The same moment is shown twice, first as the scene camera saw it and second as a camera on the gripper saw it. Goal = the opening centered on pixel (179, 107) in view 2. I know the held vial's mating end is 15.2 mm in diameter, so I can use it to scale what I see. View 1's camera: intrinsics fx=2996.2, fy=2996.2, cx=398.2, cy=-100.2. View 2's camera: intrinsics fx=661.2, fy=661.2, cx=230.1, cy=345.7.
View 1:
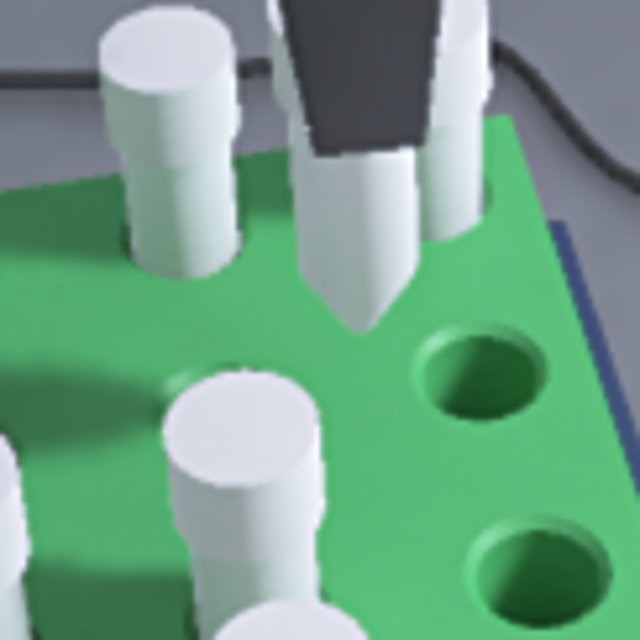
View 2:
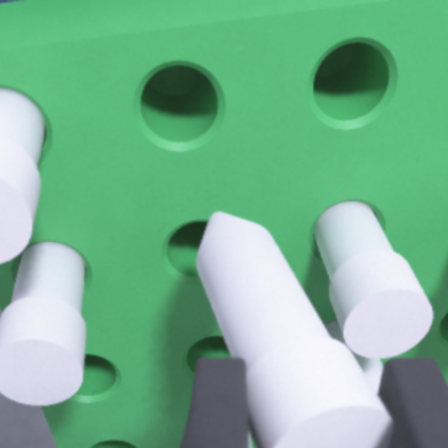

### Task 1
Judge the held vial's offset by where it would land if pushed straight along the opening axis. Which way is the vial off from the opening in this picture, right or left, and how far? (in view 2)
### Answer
Right, 4.1 mm

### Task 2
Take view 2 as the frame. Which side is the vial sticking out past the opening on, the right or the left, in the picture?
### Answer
right

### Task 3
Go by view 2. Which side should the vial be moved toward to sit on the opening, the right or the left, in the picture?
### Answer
left

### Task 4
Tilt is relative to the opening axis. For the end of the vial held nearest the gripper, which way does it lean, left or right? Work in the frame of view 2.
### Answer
right

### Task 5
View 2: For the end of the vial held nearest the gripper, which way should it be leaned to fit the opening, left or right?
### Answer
left

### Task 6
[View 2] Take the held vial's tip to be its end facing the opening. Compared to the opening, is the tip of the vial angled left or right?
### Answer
Left.

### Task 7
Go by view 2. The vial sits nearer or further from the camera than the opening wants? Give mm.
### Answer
Further, 16.8 mm.
